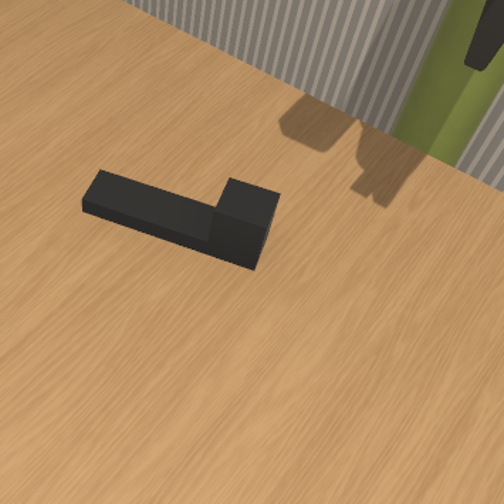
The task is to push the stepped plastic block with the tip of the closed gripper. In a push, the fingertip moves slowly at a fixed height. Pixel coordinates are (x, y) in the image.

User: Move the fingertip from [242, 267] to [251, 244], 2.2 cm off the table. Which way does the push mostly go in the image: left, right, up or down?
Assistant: up

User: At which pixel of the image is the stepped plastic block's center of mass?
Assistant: [200, 218]

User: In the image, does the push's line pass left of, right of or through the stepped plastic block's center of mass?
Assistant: Right of it

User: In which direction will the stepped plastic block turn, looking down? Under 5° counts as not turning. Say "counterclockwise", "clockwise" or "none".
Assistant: counterclockwise
